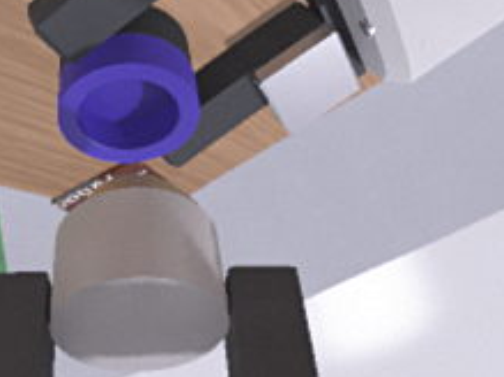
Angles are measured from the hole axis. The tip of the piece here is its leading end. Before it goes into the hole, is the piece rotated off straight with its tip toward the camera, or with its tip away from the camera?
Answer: It's rotated with its tip away from the camera.
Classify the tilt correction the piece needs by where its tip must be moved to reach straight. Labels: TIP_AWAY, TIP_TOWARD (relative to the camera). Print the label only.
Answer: TIP_TOWARD
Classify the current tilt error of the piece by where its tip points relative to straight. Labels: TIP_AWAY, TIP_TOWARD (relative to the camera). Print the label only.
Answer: TIP_AWAY
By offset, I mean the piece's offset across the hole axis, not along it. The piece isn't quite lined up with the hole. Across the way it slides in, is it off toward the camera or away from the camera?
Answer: away
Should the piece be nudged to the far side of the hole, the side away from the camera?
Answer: No
